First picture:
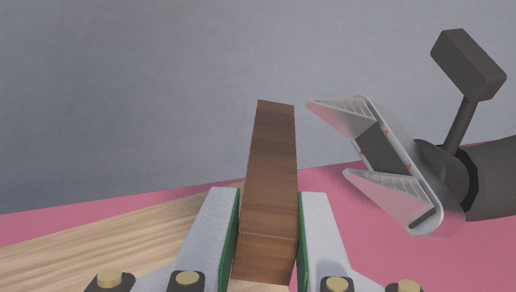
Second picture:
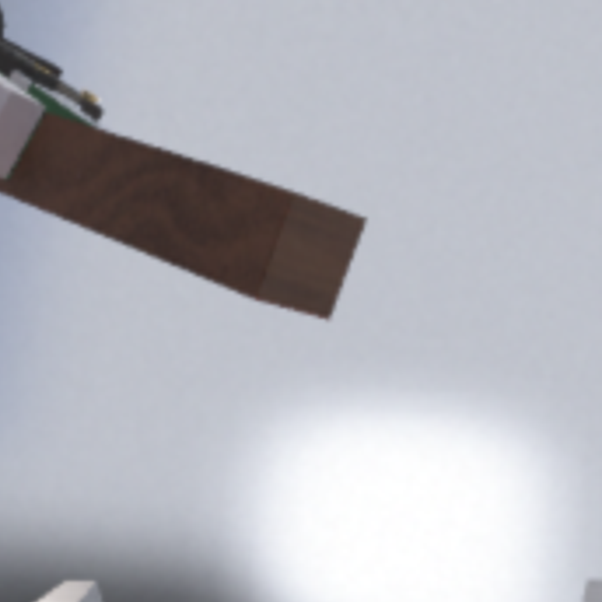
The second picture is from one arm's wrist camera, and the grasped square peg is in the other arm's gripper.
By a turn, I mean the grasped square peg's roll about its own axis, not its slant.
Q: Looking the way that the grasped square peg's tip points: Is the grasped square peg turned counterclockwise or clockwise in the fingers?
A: Clockwise

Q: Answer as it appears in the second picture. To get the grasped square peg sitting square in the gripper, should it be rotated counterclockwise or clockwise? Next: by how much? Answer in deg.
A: 6 degrees clockwise

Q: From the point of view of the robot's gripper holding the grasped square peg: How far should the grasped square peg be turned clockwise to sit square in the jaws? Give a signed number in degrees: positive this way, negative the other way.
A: -6

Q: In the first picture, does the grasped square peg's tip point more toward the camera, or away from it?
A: Away
